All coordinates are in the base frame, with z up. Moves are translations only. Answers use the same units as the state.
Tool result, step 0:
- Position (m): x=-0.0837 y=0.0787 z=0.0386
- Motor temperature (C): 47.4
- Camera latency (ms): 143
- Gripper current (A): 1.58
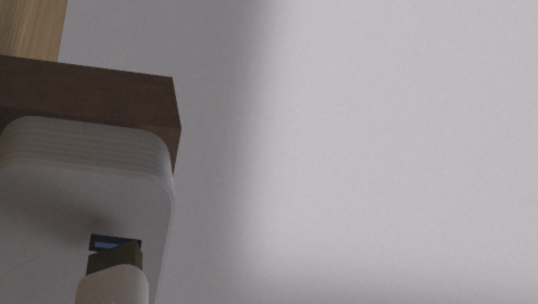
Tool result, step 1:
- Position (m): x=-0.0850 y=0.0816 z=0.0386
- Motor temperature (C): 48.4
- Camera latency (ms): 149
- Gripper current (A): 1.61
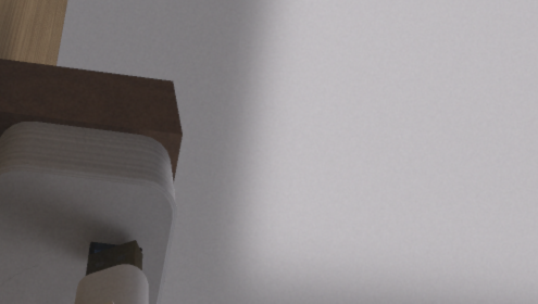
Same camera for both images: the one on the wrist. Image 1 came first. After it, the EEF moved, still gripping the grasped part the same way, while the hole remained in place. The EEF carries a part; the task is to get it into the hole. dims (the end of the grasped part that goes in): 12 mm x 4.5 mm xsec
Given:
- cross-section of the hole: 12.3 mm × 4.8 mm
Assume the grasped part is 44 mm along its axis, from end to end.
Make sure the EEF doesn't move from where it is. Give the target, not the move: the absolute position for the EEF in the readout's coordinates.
x=-0.0850 y=0.0816 z=0.0386
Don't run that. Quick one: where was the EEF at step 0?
x=-0.0837 y=0.0787 z=0.0386
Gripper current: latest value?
1.61 A
